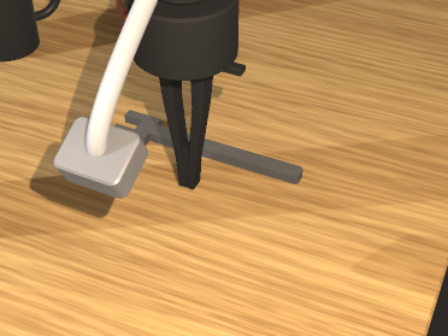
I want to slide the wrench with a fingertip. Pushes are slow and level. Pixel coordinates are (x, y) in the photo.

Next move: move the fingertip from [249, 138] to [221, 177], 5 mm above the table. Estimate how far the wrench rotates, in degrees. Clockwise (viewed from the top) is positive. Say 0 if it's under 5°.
28

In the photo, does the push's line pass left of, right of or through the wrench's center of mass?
Right of it

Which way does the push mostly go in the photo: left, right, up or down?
down
